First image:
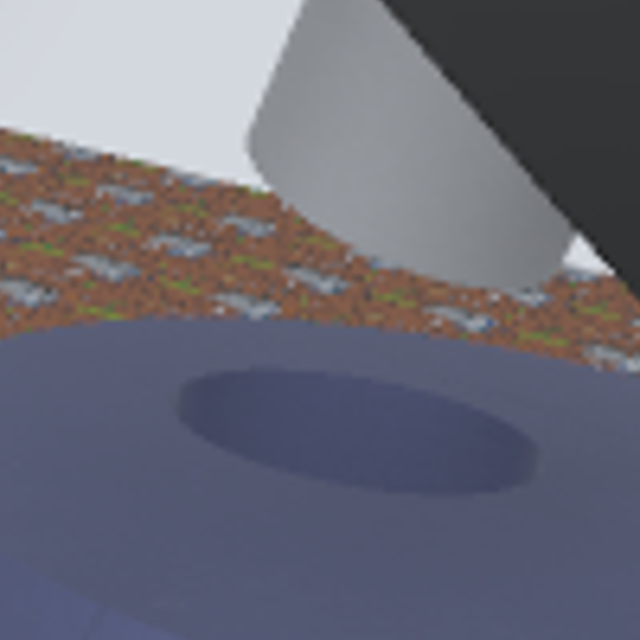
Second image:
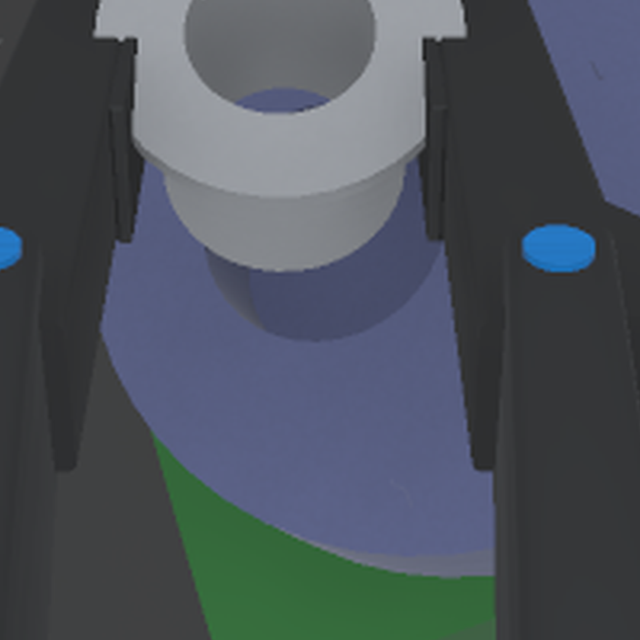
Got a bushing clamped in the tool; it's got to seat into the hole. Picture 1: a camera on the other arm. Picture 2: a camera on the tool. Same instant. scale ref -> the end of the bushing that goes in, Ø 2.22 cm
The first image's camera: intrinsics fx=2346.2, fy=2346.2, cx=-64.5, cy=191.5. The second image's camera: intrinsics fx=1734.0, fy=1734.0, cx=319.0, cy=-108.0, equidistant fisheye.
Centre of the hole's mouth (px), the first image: (355, 427)
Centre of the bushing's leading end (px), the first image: (403, 196)
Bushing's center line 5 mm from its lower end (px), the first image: (433, 132)
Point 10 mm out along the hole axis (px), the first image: (378, 287)
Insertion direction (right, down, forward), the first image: [-0.11, 0.97, 0.22]
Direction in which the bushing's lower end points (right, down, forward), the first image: [-0.30, 0.85, 0.44]
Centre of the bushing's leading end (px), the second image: (284, 161)
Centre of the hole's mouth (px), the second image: (322, 219)
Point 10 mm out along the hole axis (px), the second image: (292, 186)
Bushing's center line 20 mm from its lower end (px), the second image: (280, 48)
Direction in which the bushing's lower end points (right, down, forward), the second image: [0.00, 0.59, 0.81]
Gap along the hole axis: 16.7 mm
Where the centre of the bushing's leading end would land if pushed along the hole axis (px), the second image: (335, 218)
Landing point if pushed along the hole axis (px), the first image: (364, 434)
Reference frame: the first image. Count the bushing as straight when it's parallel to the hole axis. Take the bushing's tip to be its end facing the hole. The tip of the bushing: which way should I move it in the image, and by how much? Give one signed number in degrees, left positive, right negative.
-14°
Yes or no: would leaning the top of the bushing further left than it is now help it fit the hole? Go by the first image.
yes
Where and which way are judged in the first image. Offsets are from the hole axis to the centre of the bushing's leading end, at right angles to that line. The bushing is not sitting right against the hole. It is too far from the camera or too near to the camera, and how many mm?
Too near to the camera, by 1.1 mm.
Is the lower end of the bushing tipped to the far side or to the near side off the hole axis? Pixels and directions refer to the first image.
Far side
